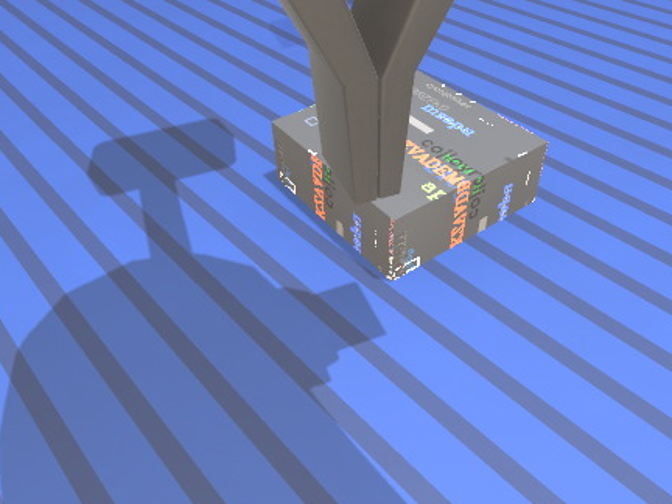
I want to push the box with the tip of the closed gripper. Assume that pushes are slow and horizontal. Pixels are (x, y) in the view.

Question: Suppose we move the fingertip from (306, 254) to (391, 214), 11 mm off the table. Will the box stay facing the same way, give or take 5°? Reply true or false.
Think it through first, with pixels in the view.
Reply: In the view, it goes mostly right.
The center of mass is at (403, 161). Projected to the push's height, it's at (403, 168).
The push's line passes below the center of mass.
Pushing right, below the center of mass, turns it counterclockwise.
Answer: false
